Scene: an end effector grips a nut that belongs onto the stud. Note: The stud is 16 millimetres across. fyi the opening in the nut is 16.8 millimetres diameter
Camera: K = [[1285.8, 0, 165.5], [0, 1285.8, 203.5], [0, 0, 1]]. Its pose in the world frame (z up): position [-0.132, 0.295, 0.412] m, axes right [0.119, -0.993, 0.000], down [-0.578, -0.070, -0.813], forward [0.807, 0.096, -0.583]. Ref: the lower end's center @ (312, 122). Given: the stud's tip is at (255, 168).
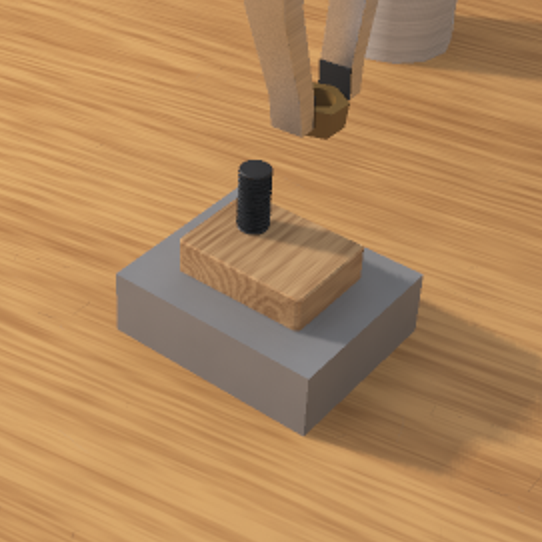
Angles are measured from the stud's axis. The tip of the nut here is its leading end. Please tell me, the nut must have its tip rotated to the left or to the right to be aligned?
To the right.
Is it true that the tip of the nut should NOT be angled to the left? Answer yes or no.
yes
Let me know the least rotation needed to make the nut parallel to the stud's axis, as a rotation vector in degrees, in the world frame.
[-6, 0, 0]
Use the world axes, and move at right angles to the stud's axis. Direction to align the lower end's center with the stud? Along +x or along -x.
-x
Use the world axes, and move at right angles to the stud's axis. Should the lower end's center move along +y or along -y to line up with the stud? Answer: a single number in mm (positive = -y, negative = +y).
-24.3
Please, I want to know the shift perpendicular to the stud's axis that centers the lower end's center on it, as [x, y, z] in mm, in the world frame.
[-25.1, 24.3, 0.0]
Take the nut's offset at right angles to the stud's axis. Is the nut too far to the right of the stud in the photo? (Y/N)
Y
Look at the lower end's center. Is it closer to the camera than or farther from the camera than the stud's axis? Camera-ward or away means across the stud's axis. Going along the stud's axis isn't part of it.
Farther
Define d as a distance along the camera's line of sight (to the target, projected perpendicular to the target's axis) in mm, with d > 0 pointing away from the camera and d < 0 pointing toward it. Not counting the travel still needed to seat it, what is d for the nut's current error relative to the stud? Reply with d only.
24.8
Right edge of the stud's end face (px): (271, 169)
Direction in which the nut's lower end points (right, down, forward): [-0.10, 0.80, 0.59]
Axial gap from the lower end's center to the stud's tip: 10.8 mm
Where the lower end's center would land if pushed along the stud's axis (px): (311, 142)
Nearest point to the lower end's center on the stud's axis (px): (256, 148)
